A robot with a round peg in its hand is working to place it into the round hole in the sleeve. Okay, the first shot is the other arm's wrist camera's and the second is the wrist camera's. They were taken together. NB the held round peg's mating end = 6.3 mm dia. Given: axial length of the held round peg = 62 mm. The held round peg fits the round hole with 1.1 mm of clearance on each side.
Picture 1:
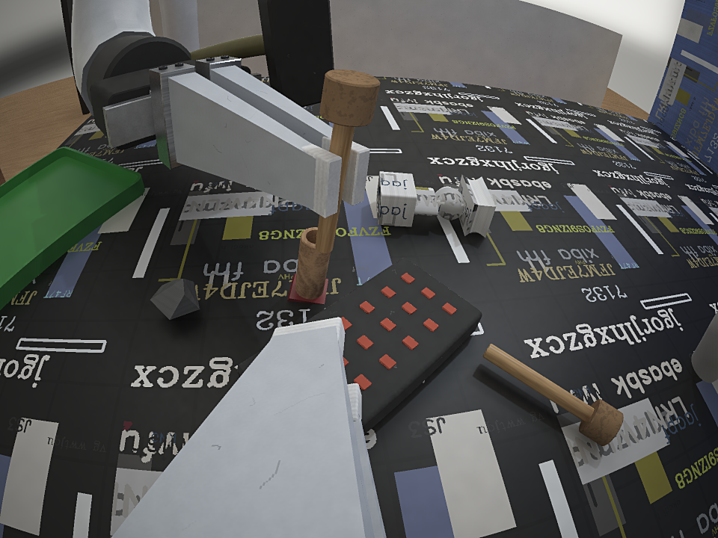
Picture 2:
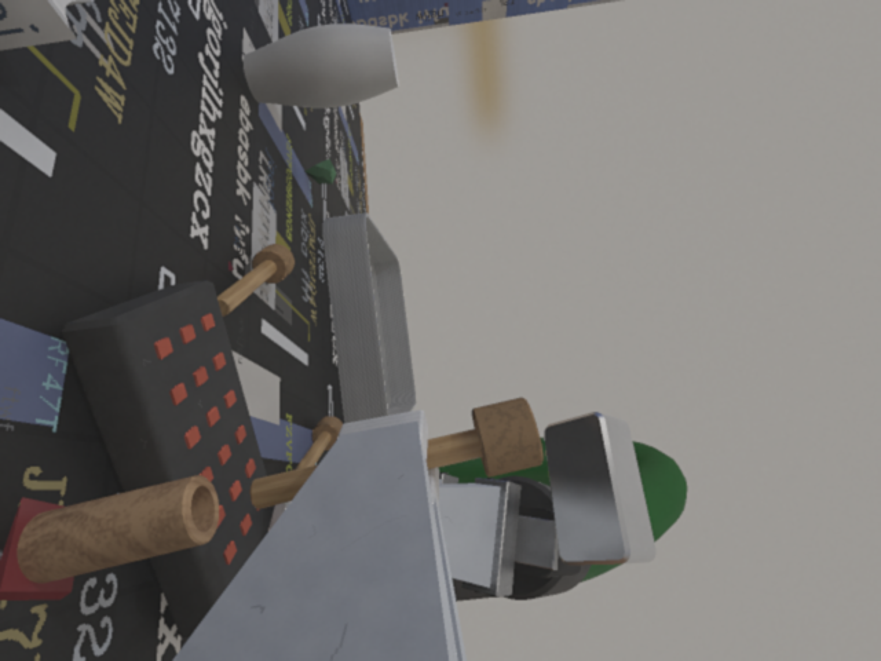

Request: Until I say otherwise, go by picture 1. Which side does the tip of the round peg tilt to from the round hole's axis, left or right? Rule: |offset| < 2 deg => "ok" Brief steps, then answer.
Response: Tip at (323, 248)
50 mm back along its center line: (345, 116)
If it were straight, that would be at (347, 116)
The difference has a component of 1.8 px left
At about 3.57 px/mm, that's 1.8 / 3.57 = 0.5 mm
Its tail end leans asin(0.5 / 50) = 1° that way, so its tip points right
So: ok
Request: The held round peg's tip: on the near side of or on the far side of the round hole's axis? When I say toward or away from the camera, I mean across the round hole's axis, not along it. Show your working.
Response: Picture 1: tip at (323, 248), round hole at (316, 236)
Picture 2: tip at (255, 494), round hole at (203, 508)
Let g be the gap along the axis, d the offset away from picture 1's camera, and s the offset to the right in picture 1
s ≈ 3.3 mm
In picture 1 it looks -3.6 mm out along the axis: 0.77 g + 0.64 d - 0.01 s = -3.6
In picture 2 it looks 10.2 mm out along the axis: 0.88 g - 0.46 d + 0.11 s = 10.2
Solving: g = 5.1 mm, d = -11.7 mm
So: near side
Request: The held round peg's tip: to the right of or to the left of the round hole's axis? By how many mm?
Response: 3.3 mm right
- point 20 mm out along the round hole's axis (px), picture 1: (323, 194)
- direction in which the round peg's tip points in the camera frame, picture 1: [-0.18, 0.71, 0.68]
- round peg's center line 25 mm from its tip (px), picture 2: (368, 468)
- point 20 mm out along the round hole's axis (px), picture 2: (305, 483)
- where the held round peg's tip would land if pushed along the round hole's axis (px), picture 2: (232, 499)
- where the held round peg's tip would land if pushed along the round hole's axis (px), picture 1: (322, 258)
